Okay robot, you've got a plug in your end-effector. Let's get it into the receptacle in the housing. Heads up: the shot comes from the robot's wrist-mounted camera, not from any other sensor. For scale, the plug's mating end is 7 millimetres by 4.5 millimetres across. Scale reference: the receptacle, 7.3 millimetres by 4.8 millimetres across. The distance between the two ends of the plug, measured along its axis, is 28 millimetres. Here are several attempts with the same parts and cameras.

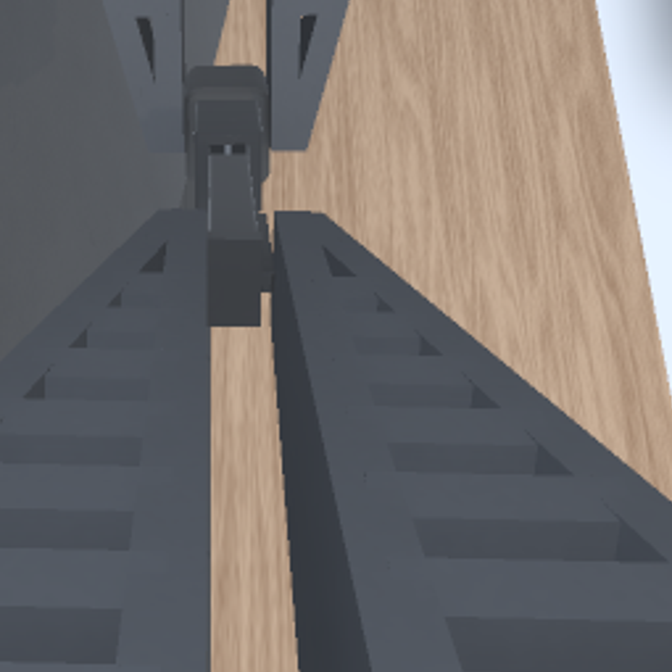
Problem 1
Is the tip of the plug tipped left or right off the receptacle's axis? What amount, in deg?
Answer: 0°
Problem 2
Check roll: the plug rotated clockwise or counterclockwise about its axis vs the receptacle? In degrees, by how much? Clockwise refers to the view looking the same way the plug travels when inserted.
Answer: Clockwise, 2°
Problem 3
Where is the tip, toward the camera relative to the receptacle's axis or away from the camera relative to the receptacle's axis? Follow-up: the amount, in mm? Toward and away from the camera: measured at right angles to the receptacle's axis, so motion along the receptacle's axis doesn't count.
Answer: Toward, 0.1 mm
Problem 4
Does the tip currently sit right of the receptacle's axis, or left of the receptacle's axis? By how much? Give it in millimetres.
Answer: Left, 0.1 mm
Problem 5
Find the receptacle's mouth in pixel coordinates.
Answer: (228, 173)
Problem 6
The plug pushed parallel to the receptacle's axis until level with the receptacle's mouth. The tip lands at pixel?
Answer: (228, 172)
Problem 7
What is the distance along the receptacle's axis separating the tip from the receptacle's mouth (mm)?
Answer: 3.0 mm

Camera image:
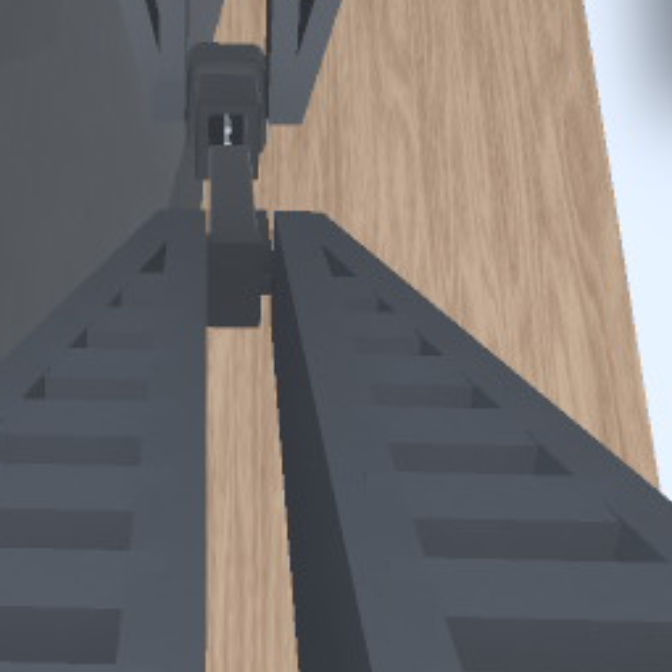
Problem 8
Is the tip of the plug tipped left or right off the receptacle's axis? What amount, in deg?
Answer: 0°
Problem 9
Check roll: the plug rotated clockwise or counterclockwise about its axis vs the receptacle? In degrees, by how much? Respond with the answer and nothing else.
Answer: 0°
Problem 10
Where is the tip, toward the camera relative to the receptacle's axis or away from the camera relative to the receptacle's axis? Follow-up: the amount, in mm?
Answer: 0.0 mm
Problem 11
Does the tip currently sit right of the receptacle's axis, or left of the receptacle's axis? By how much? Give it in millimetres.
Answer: 0.0 mm
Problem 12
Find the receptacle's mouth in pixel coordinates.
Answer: (227, 142)
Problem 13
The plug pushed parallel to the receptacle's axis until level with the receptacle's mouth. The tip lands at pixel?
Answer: (227, 142)
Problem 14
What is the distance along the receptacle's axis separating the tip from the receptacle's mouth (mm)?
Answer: 10.4 mm

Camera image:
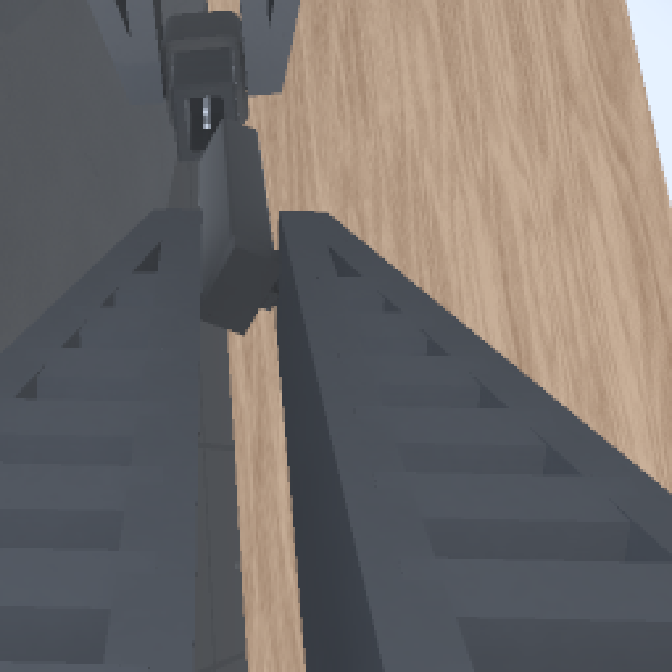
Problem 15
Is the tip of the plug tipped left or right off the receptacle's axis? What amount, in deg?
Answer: Left, 1°
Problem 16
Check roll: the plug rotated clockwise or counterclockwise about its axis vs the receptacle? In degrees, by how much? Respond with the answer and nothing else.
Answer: Clockwise, 30°
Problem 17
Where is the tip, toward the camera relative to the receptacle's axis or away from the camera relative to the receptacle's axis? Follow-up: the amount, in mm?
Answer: Toward, 1.9 mm
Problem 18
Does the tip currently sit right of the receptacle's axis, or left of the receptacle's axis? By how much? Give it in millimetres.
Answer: Right, 2.5 mm
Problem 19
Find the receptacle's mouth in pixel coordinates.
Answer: (206, 123)
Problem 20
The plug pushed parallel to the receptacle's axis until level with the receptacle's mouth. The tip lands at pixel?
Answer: (225, 109)
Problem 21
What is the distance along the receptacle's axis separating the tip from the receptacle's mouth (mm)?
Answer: 10.9 mm

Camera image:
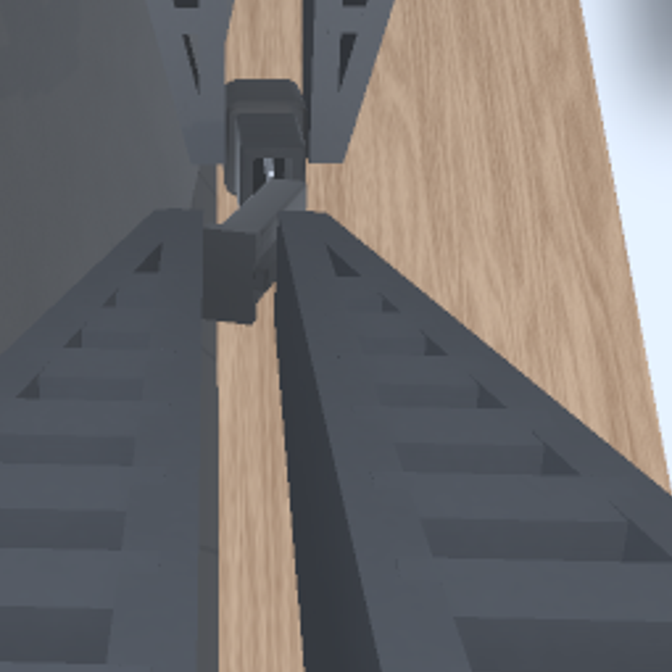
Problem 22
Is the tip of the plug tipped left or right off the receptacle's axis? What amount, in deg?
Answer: Right, 14°
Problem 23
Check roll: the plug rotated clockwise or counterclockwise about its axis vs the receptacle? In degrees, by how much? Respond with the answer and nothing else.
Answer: Clockwise, 1°
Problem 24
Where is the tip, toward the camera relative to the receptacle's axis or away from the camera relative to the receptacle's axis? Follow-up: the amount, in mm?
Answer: Toward, 0.3 mm
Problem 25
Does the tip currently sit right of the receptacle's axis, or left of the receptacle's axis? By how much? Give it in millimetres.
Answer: Right, 1.2 mm
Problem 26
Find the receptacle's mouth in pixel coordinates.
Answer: (272, 185)
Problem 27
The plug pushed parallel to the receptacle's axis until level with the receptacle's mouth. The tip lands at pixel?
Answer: (281, 181)
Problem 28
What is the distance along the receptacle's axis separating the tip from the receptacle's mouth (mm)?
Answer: 8.5 mm

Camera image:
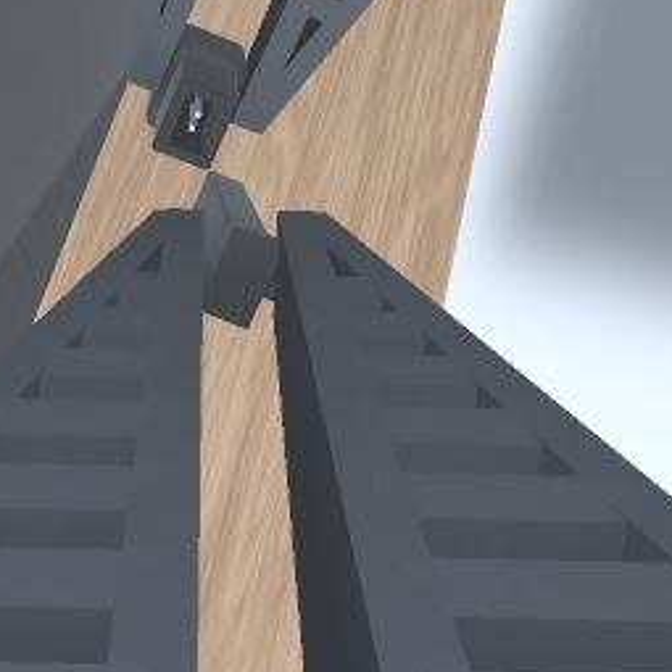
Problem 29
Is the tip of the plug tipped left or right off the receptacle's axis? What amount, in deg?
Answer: Left, 5°
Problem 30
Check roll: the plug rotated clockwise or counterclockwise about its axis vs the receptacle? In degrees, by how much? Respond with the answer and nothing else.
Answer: Clockwise, 1°
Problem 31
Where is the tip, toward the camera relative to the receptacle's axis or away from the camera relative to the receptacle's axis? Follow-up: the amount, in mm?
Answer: Away, 4.7 mm
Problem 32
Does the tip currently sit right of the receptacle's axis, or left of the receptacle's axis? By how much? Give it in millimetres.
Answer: Right, 2.6 mm
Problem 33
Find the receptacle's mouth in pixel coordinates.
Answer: (194, 125)
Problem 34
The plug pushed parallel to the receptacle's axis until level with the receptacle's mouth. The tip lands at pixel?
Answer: (214, 160)
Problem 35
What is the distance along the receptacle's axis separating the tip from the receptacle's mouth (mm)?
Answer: 14.1 mm

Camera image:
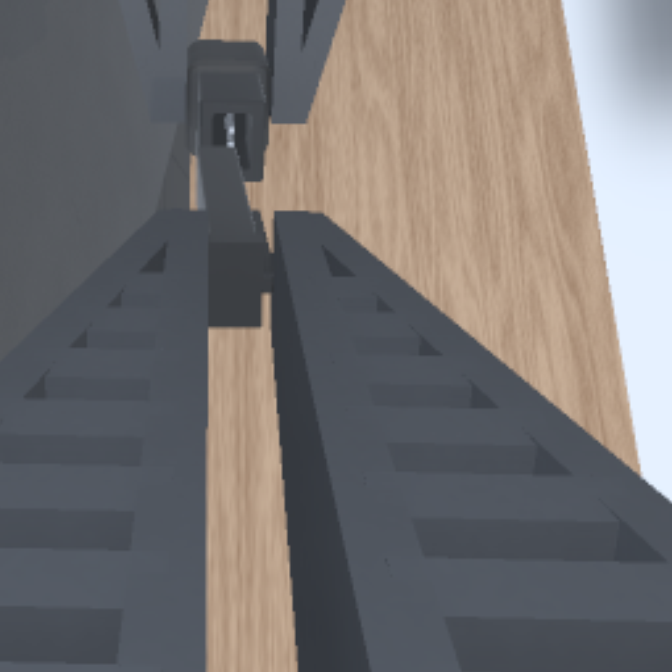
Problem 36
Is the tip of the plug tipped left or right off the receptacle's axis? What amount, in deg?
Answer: Left, 2°
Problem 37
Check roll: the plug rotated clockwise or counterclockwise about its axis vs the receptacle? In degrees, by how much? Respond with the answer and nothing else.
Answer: 0°
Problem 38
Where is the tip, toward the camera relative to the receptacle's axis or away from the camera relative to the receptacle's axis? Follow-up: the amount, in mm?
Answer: Away, 1.4 mm
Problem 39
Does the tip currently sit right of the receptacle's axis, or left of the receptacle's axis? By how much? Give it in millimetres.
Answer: Left, 2.3 mm
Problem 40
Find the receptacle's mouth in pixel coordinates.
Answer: (231, 142)
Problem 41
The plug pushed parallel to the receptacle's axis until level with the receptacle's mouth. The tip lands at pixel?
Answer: (214, 155)
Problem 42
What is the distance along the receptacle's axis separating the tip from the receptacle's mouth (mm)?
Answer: 6.2 mm

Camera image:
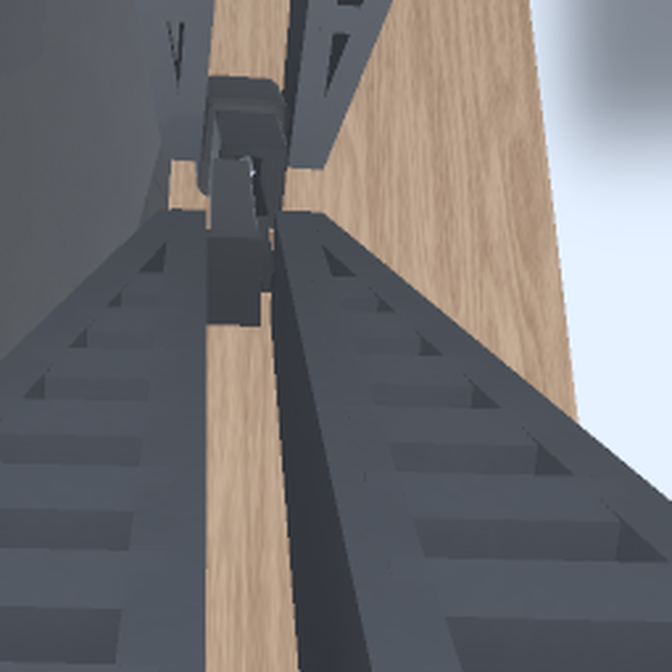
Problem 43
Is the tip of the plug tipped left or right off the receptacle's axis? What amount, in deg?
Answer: Right, 2°
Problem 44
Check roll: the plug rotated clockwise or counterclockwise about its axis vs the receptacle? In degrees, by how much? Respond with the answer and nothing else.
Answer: Counterclockwise, 4°
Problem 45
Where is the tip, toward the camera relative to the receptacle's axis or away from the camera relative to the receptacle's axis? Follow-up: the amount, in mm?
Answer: Toward, 0.6 mm
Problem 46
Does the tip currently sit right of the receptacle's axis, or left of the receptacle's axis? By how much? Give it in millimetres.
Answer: Left, 2.4 mm
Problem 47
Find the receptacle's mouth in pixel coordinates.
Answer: (250, 186)
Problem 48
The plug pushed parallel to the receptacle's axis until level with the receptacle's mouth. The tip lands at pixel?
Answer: (229, 185)
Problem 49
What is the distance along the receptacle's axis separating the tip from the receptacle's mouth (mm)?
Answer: 0.5 mm
